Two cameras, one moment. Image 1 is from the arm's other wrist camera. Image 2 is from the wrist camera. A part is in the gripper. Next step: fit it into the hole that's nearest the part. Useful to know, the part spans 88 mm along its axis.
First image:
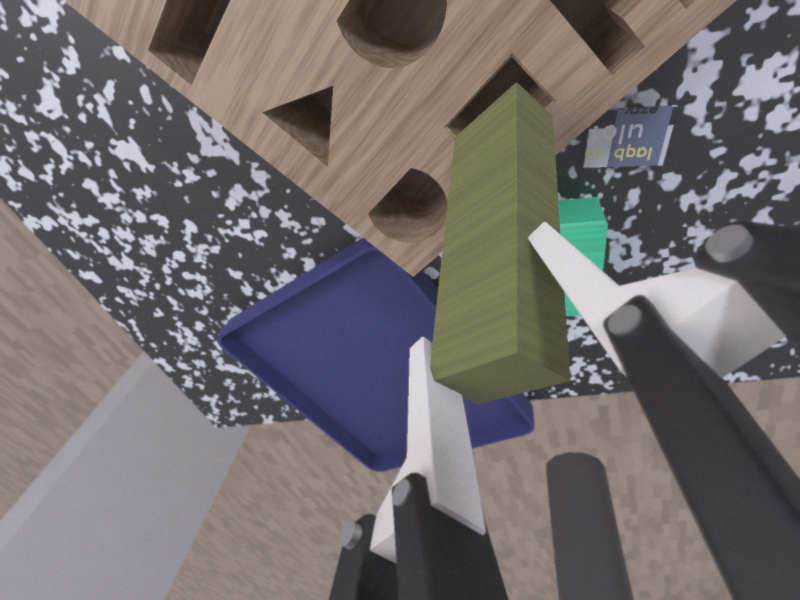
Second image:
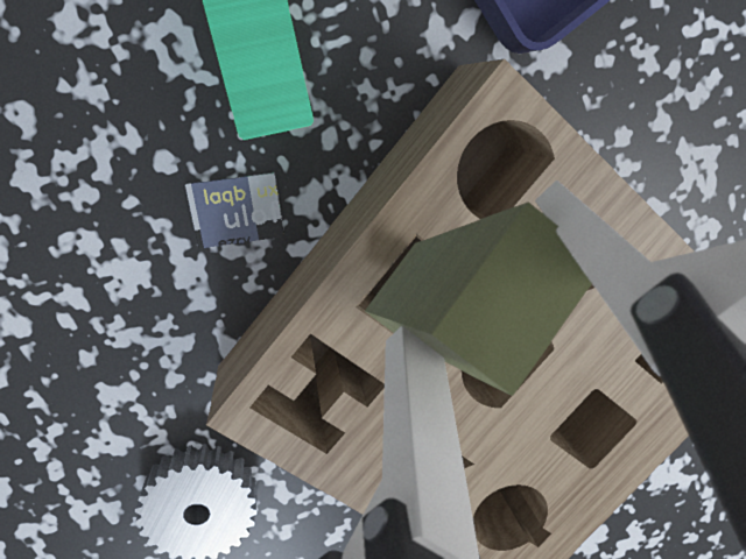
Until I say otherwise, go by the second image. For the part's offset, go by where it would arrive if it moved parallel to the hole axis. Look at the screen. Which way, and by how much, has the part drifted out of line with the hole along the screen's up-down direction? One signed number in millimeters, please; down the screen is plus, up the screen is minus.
-1.4 mm
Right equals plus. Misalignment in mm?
-1.4 mm
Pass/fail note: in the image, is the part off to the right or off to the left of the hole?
Off to the left
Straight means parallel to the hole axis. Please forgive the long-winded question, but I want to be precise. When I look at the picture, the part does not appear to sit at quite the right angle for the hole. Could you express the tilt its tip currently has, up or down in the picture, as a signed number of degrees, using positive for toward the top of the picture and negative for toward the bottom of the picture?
-19°
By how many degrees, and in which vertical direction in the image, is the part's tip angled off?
19° down
